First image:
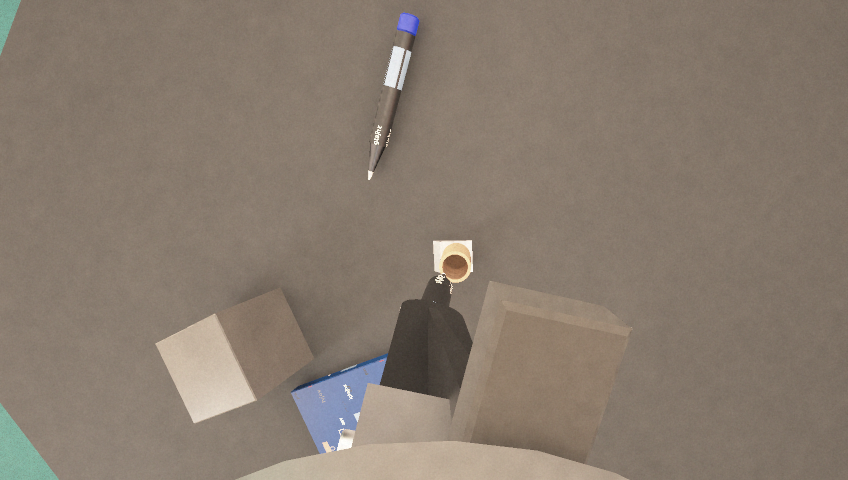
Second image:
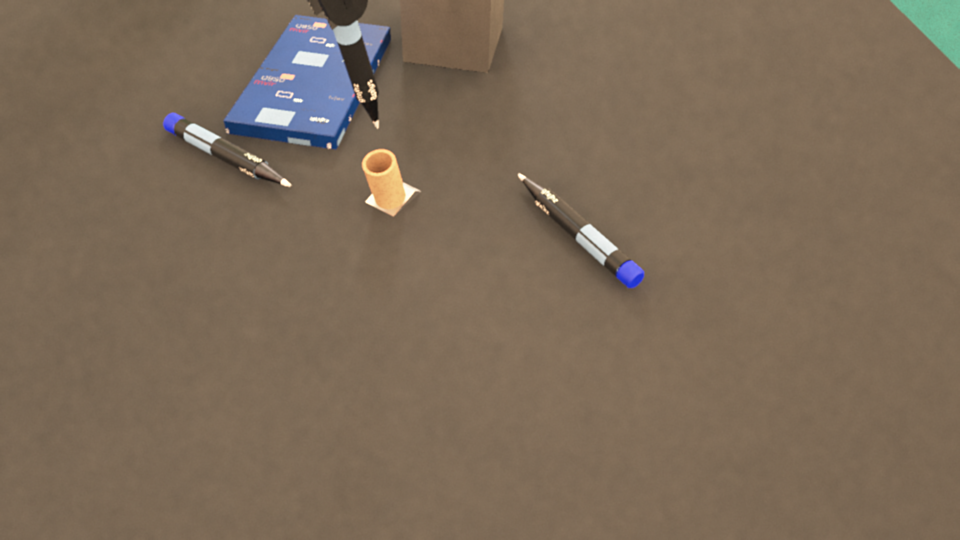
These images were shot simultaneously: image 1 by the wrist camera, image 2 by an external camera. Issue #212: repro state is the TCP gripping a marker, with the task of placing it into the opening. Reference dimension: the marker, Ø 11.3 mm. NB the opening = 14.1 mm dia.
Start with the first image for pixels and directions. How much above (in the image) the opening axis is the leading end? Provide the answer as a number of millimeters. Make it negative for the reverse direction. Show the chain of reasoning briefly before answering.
Leading end at [443, 274], opening at [455, 267]
Gap along the axis ≈ 23.2 mm
Pushed straight in, it lands at [446, 264]
Its miss has a component of 2.6 px toward the top of the picture
Scale that way ≈ 1.79 px/mm
Offset = 2.6 / 1.79 = 1.5 mm
=> +1.5
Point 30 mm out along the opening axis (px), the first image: [453, 280]
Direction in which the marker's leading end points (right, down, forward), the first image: [0.11, -0.20, 0.97]
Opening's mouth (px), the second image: [379, 162]
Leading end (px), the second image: [377, 127]
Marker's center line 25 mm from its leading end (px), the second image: [365, 90]
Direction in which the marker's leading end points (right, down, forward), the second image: [0.12, 0.55, 0.82]
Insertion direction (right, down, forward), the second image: [0.10, 0.52, 0.85]
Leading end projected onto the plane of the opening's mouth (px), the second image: [387, 157]
